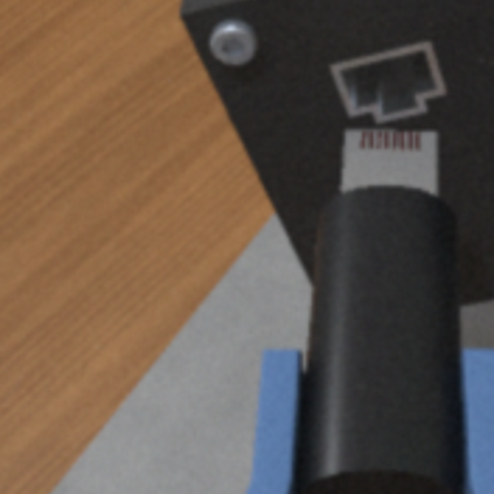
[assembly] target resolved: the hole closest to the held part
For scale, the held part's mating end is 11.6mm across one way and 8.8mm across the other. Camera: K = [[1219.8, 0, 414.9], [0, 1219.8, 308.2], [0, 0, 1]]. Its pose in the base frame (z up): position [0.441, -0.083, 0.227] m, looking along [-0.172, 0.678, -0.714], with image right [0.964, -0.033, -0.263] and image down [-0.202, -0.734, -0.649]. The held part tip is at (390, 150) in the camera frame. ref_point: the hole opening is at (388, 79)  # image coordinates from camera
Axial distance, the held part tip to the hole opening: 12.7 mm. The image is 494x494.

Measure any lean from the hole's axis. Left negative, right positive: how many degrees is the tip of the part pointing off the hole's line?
2°
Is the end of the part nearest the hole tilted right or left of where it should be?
right
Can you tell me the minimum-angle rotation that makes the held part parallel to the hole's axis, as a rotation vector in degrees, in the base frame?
[2, 0, 2]
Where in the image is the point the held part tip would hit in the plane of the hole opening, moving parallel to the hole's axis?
(389, 90)
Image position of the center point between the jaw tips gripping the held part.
(382, 381)
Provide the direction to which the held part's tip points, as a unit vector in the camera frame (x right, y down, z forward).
[0.01, -0.72, 0.69]
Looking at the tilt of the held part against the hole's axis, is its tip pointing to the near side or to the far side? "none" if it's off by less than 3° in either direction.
none
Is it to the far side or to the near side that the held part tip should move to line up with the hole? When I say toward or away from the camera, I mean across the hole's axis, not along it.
near side
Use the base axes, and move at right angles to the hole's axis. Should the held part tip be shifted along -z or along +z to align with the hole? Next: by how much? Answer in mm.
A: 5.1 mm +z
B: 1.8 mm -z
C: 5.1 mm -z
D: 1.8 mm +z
D
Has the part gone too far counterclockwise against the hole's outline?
No
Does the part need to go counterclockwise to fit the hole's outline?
Yes
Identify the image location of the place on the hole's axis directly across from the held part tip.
(390, 139)
